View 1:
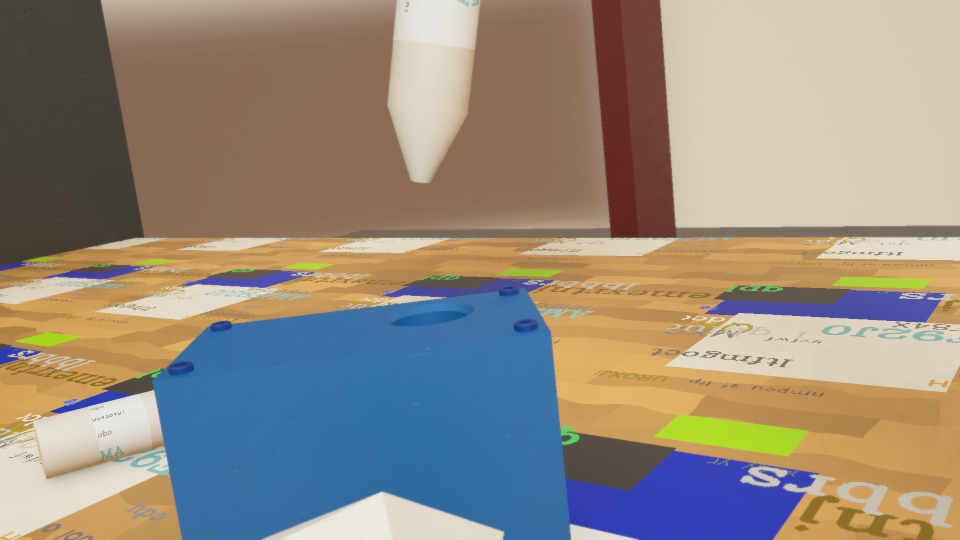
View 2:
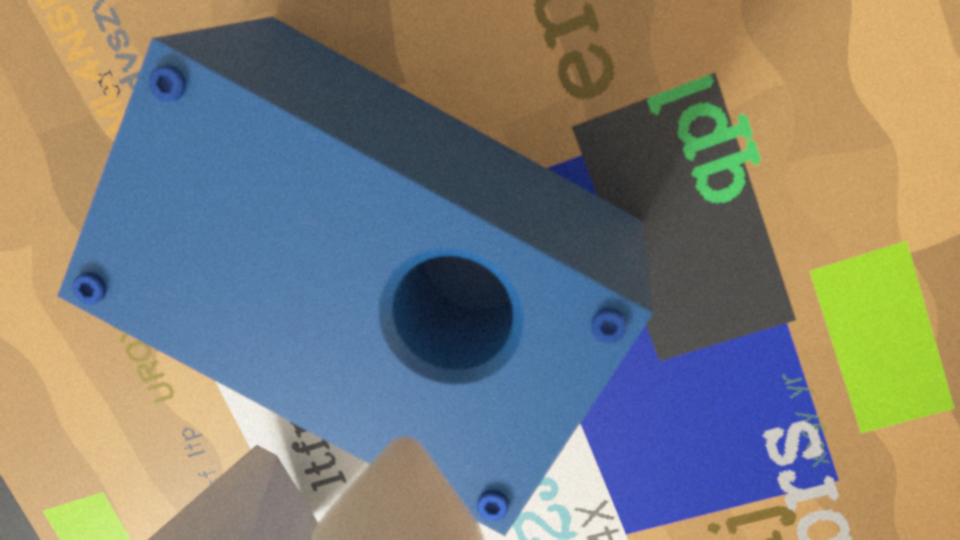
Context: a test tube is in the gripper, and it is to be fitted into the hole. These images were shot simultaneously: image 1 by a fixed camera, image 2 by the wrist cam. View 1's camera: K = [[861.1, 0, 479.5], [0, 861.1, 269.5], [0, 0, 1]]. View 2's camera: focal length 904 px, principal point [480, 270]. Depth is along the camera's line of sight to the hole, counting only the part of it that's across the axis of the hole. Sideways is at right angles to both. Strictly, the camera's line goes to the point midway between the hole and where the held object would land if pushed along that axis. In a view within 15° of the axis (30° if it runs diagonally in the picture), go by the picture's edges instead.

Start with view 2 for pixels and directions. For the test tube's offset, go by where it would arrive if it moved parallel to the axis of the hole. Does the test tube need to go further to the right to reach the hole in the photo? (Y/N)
N
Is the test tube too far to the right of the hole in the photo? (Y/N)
Y
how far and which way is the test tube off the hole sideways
2.0 mm right
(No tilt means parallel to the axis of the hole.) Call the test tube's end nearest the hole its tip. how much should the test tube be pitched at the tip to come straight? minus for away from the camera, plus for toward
-4°
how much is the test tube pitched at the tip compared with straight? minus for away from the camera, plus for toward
+4°
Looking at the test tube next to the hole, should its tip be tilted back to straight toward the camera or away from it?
Its tip should be tilted back away from the camera.
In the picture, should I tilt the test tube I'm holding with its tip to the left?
No
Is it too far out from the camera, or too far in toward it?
Too far out from the camera, 4.6 mm.
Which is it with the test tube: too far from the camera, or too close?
Too far from the camera, 4.6 mm.
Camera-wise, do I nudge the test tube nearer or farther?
nearer
